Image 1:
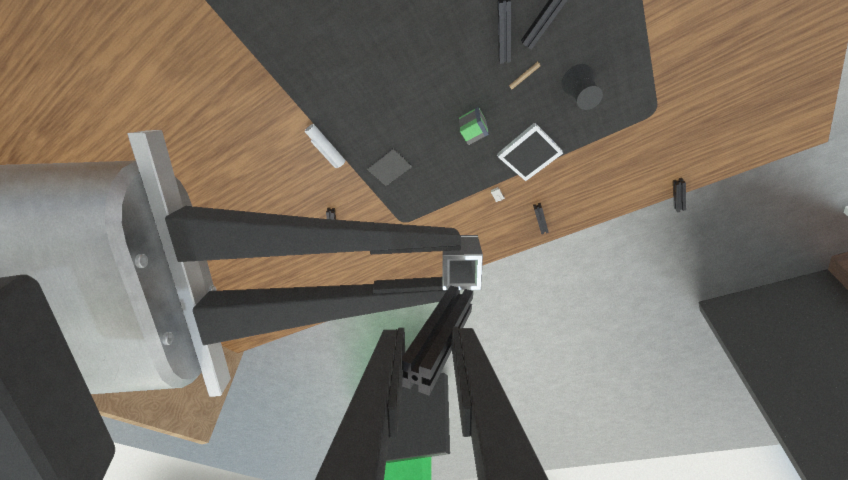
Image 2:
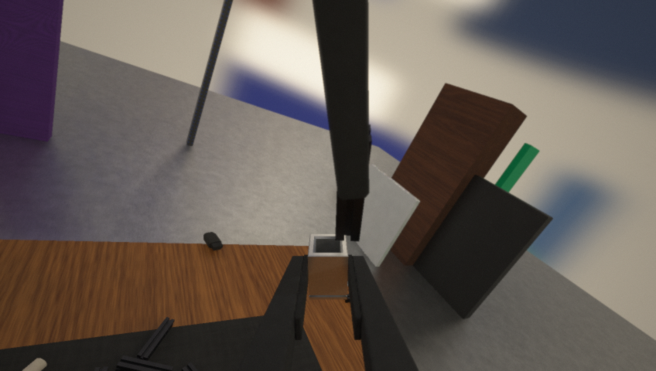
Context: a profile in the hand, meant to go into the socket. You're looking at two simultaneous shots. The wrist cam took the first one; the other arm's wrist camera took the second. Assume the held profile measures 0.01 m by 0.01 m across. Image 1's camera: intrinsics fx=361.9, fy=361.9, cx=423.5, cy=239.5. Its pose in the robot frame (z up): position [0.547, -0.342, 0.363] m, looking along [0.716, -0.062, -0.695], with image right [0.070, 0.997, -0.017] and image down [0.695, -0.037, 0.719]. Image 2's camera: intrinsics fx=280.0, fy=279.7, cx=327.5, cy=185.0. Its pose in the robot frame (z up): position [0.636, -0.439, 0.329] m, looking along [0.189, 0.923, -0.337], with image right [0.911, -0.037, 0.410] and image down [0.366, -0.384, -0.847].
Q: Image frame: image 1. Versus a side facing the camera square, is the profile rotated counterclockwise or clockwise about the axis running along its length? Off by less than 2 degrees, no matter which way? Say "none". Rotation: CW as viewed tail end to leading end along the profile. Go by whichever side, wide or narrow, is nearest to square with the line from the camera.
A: counterclockwise
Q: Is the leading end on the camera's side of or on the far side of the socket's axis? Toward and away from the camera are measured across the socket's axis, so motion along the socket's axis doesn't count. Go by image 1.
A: far side
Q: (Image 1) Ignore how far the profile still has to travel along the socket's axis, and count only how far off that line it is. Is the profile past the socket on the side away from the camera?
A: Yes
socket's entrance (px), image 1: [462, 273]
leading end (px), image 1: [460, 298]
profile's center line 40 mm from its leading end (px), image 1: [425, 359]
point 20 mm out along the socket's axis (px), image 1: [465, 297]
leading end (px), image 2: [347, 231]
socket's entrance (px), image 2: [327, 244]
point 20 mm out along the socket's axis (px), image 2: [327, 203]
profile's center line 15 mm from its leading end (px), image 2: [349, 207]
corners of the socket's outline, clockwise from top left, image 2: [315, 237], [340, 237], [341, 251], [314, 251]
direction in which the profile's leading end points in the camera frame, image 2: [0.00, 0.74, 0.67]
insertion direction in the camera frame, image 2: [0.00, 0.92, 0.38]
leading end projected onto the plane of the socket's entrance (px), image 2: [346, 245]
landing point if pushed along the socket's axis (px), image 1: [460, 290]
